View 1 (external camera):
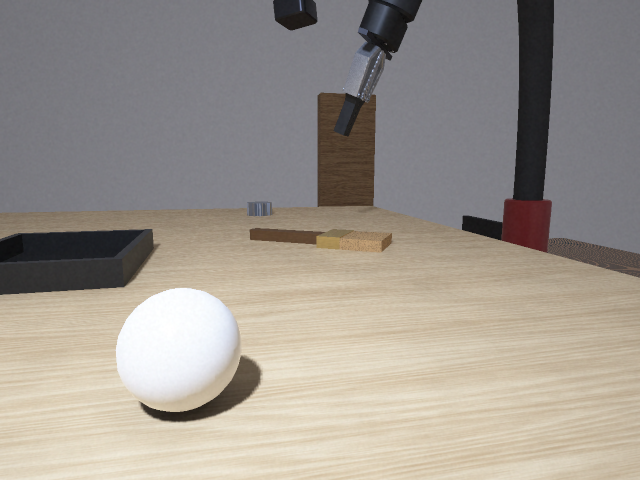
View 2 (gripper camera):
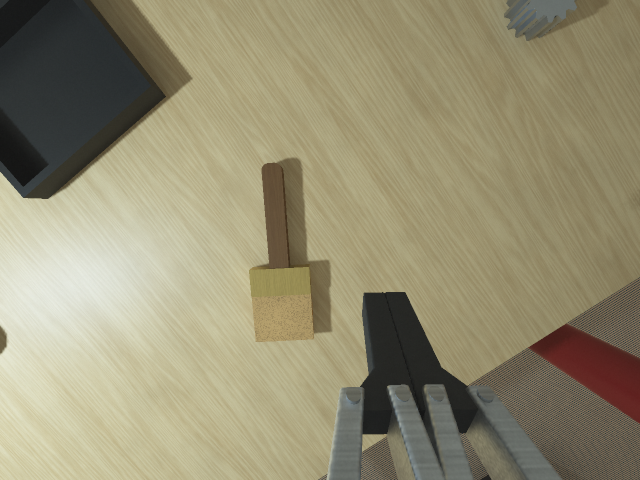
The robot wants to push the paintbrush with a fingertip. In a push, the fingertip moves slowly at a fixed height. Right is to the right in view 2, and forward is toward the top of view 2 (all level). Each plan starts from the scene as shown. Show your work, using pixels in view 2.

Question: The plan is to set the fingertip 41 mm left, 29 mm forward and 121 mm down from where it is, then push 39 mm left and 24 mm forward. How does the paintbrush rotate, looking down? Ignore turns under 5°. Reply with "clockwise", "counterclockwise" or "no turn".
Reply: Center of mass: [280, 273]
Path: [310, 227] to [267, 201]
Looking along the push, its line passes 52 mm right of the center of mass.
Pushing on the right turns it counterclockwise.
Answer: counterclockwise

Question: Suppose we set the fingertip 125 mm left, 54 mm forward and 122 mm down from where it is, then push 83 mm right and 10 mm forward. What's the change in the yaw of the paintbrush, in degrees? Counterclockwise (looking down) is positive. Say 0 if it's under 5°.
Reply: Center of mass: [280, 273]
Path: [220, 200] to [310, 189]
Looking along the push, its line passes 75 mm left of the center of mass.
Pushing on the left turns it clockwise.
Answer: -29

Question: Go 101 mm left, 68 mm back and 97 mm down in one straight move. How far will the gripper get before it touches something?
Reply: Path of the gripper's tip: [383, 303] to [242, 338]
Height above the table: 127 mm to 31 mm
Nothing is in the way.
Answer: All the way

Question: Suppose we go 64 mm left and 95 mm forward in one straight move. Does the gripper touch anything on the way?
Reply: Path of the gripper's tip: [383, 303] to [245, 99]
Height above the table: 127 mm to 127 mm
Nothing is in the way.
Answer: No.

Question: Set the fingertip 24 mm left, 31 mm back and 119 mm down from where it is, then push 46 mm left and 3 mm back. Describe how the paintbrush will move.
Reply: Center of mass: [280, 273]
Path: [328, 290] to [280, 293]
Looking along the push, its line passes 18 mm left of the center of mass.
Pushing on the left turns it clockwise.
Answer: It slides, and turns clockwise by about 20° (seen from above).

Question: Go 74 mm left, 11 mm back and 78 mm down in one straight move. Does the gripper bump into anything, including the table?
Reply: Path of the gripper's tip: [383, 303] to [266, 281]
Height above the table: 127 mm to 50 mm
Nothing is in the way.
Answer: No.

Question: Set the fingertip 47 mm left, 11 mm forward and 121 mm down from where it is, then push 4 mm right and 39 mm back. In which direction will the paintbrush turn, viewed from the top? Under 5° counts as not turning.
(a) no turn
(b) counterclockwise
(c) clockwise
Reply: Center of mass: [280, 273]
Path: [304, 246] to [309, 286]
Looking along the push, its line passes 26 mm left of the center of mass.
Pushing on the left turns it clockwise.
Answer: c
